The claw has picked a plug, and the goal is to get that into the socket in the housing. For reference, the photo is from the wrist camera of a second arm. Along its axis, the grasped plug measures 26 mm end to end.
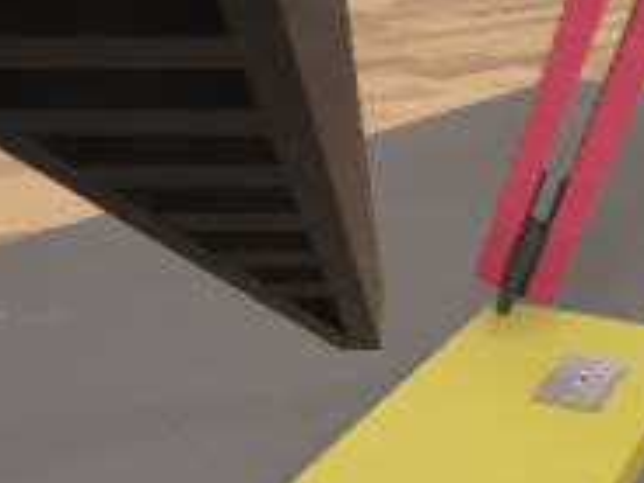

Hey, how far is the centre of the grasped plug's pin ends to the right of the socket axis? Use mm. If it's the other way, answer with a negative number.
-20

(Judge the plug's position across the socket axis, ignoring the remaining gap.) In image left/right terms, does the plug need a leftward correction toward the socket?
No

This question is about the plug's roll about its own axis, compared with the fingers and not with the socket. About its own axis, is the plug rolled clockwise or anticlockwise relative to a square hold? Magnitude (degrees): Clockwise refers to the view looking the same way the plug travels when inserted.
Hard to tell from this view: somewhere between 28° clockwise and 6° anticlockwise. I'd look again from closer, or from another side.

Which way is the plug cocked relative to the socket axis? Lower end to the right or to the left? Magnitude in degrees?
Left, 19°

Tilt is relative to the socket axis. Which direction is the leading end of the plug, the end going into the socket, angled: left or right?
left

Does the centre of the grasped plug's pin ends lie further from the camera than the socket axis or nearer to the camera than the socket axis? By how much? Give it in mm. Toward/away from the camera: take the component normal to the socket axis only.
Further, 25 mm

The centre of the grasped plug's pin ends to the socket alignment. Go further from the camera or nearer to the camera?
Nearer

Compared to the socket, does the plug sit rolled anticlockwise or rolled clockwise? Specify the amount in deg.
Unclear from this view: somewhere between 16° clockwise and 18° anticlockwise. A closer look or another angle would help.

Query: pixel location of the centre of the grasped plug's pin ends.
(494, 327)

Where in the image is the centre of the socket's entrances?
(581, 379)

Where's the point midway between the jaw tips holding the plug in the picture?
(509, 292)

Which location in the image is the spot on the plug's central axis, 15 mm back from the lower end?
(518, 270)

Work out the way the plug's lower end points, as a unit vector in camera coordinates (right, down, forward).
[-0.34, 0.83, 0.43]

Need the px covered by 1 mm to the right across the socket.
4.7

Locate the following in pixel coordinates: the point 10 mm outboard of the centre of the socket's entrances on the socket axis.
(584, 335)

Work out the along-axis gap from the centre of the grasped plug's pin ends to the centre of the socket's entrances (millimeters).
0 mm

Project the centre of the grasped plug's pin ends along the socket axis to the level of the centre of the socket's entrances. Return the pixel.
(494, 328)

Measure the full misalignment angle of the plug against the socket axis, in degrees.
19°
